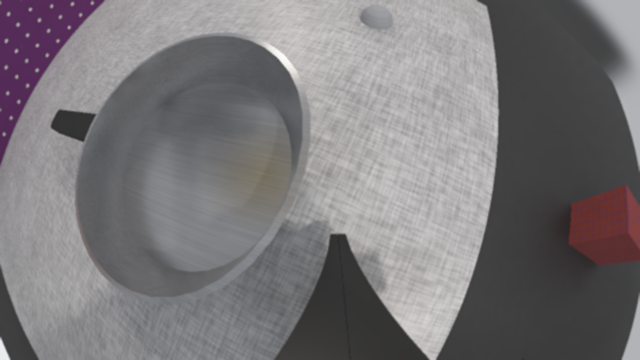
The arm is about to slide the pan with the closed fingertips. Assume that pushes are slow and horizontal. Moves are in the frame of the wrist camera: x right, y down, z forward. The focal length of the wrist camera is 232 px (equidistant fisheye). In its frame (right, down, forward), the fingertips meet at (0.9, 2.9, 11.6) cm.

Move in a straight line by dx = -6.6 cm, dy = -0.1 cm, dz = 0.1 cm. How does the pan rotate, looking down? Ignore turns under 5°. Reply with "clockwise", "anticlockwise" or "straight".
clockwise
